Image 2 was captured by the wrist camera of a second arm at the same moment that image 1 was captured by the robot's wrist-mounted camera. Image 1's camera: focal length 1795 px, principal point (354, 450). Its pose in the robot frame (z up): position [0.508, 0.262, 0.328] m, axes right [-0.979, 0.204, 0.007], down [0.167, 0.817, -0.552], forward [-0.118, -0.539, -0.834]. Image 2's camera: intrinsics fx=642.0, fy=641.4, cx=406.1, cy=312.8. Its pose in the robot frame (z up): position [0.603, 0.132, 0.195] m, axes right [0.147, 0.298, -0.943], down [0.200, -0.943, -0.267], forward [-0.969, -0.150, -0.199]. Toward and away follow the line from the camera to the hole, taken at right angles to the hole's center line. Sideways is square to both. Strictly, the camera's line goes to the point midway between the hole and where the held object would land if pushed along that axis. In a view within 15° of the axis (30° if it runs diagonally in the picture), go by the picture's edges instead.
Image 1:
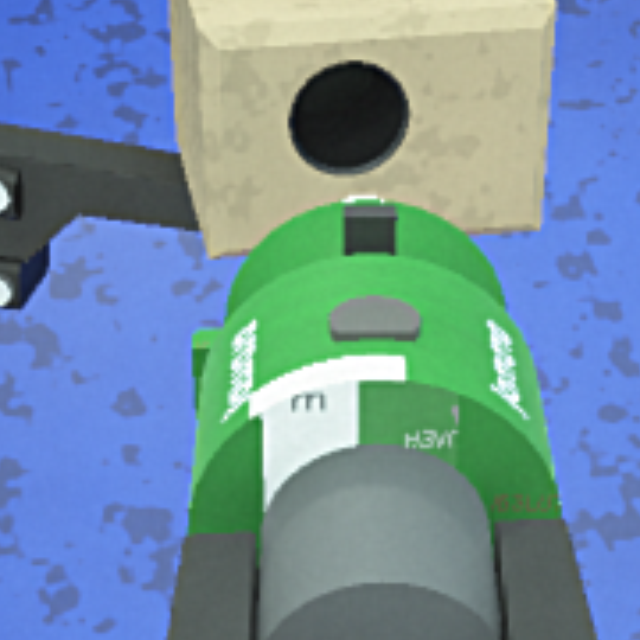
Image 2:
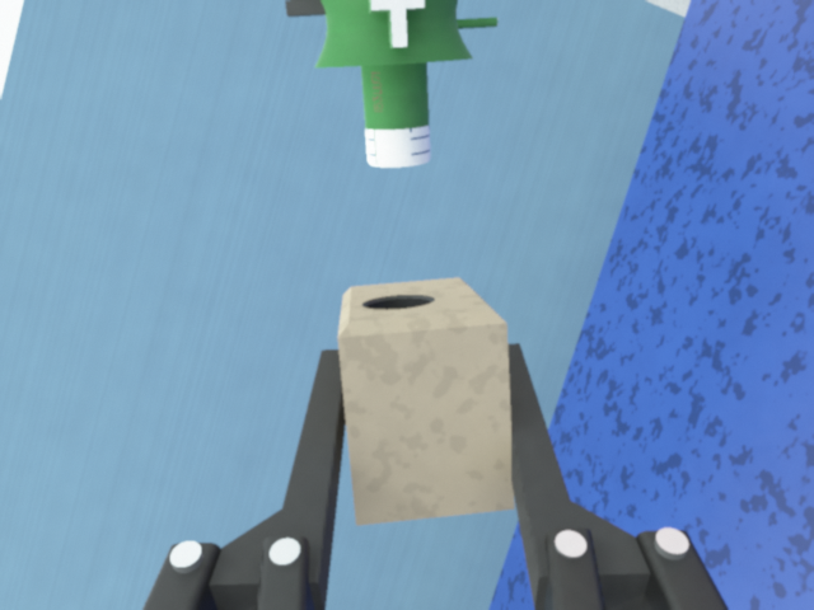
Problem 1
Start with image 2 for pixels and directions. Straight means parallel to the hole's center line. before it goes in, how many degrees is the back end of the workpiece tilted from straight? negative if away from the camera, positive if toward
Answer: +10°

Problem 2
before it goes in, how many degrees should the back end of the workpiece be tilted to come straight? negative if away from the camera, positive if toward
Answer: -10°

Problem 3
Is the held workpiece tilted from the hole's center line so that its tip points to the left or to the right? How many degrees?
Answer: 1° left

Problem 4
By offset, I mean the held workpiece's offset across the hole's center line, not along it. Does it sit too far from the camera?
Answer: No.

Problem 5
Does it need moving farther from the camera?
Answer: Yes.
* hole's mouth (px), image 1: (349, 119)
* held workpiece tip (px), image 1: (362, 243)
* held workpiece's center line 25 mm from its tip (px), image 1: (367, 366)
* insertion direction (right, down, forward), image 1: [-0.19, -0.55, 0.81]
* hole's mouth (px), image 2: (398, 301)
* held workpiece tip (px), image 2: (399, 161)
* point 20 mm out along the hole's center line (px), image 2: (390, 202)
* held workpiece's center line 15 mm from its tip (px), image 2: (394, 77)
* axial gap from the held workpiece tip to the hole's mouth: 28 mm
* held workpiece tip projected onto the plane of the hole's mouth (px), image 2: (409, 304)
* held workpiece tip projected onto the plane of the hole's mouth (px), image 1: (317, 137)
